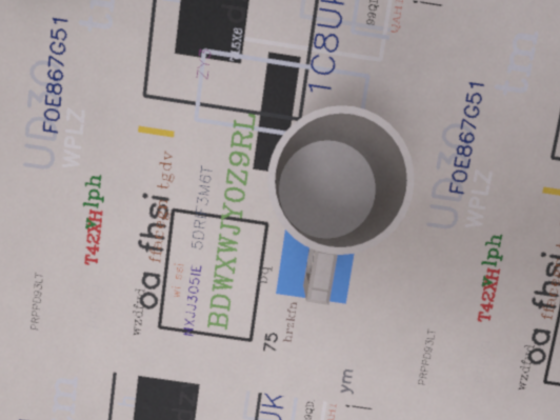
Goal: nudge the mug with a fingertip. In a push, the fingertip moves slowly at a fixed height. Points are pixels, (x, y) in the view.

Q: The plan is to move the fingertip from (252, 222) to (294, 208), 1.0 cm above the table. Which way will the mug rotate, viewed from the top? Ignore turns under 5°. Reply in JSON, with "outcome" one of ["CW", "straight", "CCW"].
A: {"outcome": "straight"}
